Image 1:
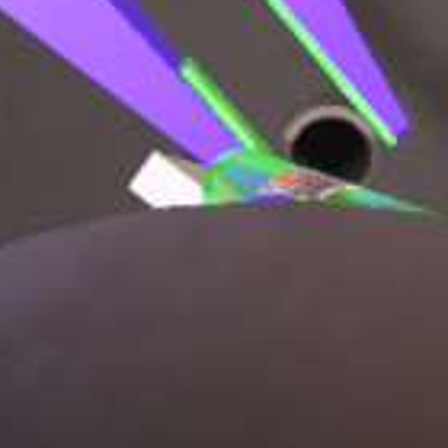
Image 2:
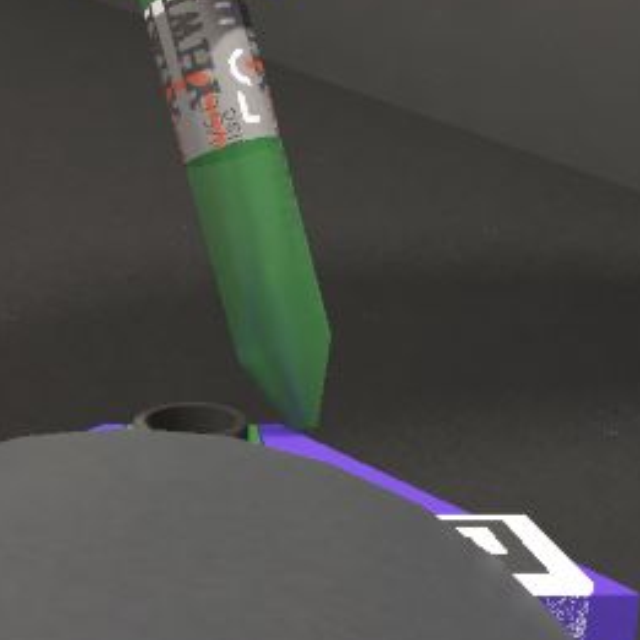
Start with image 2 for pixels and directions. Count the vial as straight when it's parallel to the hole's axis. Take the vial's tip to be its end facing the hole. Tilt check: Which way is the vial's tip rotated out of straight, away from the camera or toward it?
The tip is rotated 12° toward the camera.

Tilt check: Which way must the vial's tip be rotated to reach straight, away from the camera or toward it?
The tip must be rotated 12° away from the camera.

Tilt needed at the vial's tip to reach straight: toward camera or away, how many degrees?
Away, 12°

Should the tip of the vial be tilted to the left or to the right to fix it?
The tip should be tilted to the left.

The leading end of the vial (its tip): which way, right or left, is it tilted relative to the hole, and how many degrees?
Right, 16°

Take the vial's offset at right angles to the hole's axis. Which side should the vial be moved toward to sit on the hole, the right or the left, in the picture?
left

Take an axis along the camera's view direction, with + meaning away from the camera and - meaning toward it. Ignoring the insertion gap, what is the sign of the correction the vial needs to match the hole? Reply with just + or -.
+

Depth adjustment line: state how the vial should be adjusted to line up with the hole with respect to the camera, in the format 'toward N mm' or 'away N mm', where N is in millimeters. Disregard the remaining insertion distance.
away 10.5 mm
